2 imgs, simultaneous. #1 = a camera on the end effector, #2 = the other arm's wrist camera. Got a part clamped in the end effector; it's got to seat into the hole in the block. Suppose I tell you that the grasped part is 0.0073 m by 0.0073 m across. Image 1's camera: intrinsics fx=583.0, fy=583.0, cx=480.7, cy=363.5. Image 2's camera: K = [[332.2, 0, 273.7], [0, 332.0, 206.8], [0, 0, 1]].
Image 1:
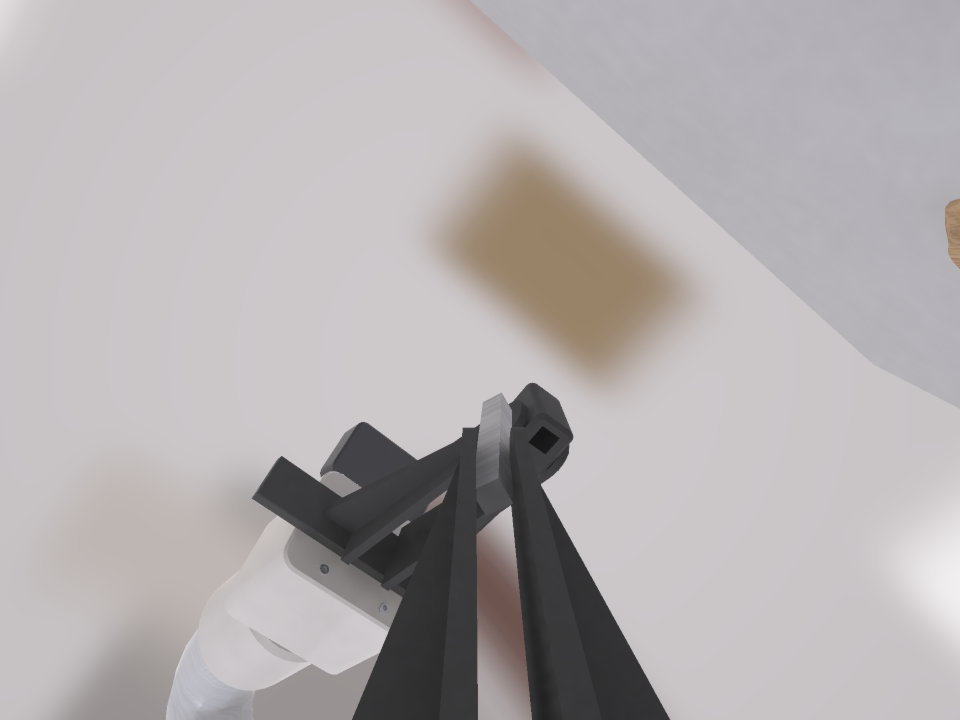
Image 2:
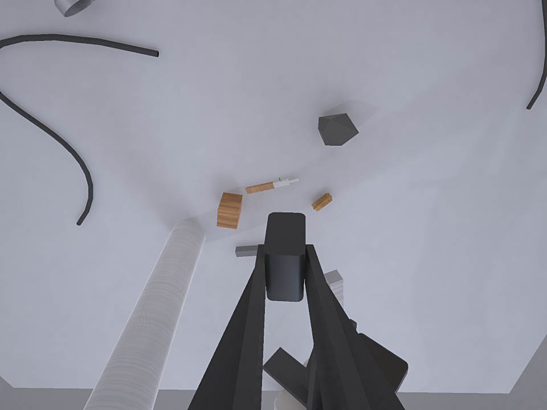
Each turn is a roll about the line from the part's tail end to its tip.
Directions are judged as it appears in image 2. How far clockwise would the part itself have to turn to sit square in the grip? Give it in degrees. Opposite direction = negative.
-29
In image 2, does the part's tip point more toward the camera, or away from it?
Toward
